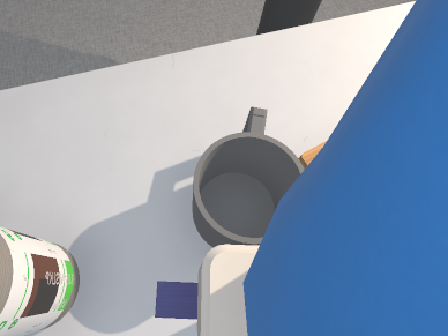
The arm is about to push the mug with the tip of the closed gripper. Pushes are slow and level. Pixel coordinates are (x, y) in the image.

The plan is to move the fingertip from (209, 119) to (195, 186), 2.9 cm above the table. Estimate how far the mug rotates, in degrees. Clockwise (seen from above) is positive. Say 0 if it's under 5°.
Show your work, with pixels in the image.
In the image, it goes mostly down.
The center of mass is at (241, 193).
The push's line passes left of the center of mass.
Pushing down, left of the center of mass, turns it counterclockwise.
Answer: -28
